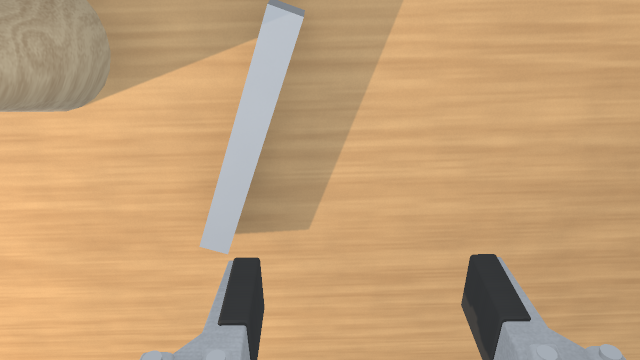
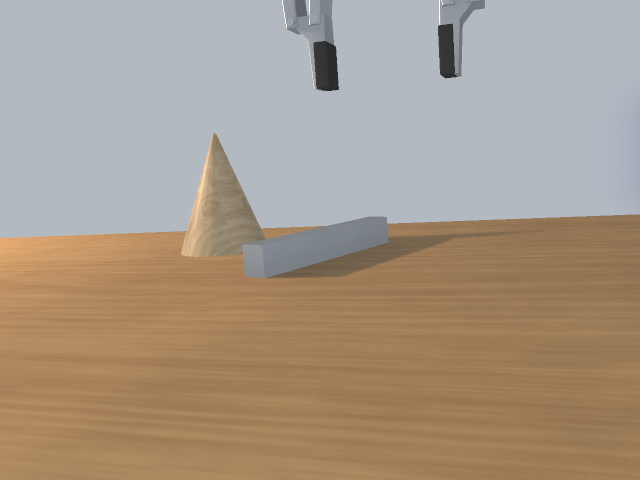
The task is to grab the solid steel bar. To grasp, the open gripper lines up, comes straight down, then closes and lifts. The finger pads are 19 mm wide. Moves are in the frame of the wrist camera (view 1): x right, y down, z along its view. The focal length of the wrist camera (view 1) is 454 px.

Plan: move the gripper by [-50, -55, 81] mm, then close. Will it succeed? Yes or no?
Yes

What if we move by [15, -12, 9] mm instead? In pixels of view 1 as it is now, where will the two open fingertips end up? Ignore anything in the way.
[309, 242] and [500, 239]

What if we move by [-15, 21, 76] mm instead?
[251, 291] and [385, 289]

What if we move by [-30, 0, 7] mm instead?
[176, 279] and [369, 276]
